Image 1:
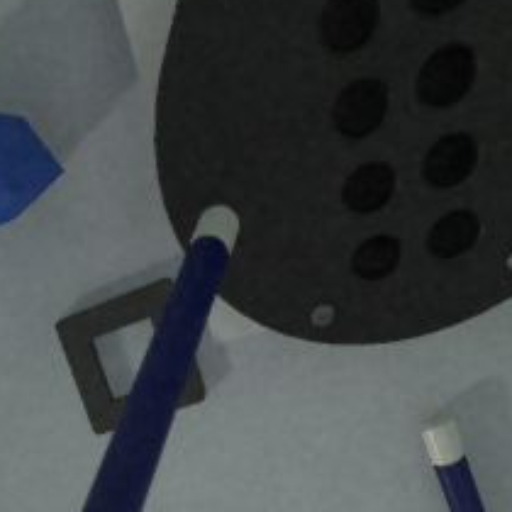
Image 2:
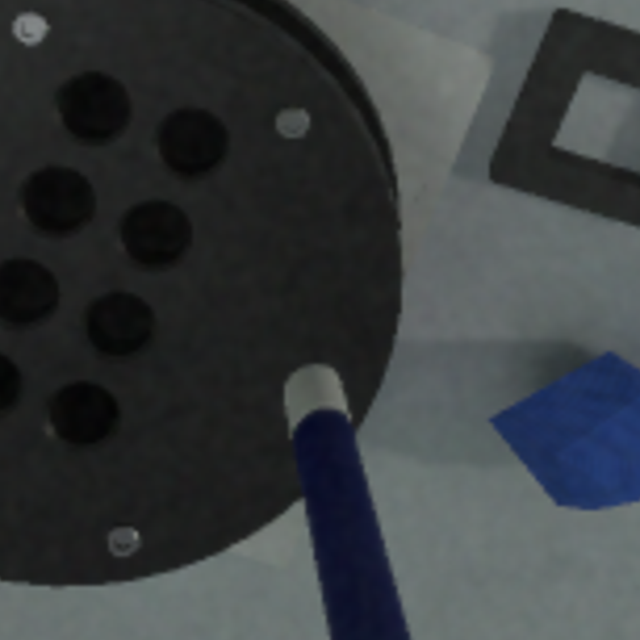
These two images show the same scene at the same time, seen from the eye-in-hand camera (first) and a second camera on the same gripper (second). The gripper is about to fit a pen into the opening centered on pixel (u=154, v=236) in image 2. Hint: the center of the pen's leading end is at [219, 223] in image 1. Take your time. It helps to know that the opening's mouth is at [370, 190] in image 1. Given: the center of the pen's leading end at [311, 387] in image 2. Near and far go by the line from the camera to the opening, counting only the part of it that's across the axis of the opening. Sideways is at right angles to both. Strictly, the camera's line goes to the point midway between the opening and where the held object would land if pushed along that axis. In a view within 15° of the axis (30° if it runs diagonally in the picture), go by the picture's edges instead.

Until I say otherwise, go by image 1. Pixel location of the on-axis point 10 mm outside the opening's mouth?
[375, 210]
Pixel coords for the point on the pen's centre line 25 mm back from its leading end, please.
[194, 290]
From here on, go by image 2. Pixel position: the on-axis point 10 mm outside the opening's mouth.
[141, 263]
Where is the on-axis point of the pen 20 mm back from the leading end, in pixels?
[330, 468]
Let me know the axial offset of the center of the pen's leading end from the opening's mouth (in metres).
0.012
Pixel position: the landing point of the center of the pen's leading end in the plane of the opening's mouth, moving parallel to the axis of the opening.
[315, 348]
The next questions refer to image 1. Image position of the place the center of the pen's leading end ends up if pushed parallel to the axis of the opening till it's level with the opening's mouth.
[220, 200]
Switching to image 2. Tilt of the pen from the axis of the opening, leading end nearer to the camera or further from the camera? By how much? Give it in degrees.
0 degrees
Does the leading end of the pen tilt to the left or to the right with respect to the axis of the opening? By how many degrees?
10 degrees left
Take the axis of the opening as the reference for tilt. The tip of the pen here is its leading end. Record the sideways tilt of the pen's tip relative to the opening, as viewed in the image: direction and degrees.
Left, 10°
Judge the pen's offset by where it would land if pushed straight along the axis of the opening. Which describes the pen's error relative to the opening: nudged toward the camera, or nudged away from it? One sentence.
It's nudged away from the camera.
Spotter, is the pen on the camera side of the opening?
No
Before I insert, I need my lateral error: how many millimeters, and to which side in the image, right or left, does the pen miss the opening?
27 mm, right
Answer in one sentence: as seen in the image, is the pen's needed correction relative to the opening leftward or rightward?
Its needed correction is leftward.
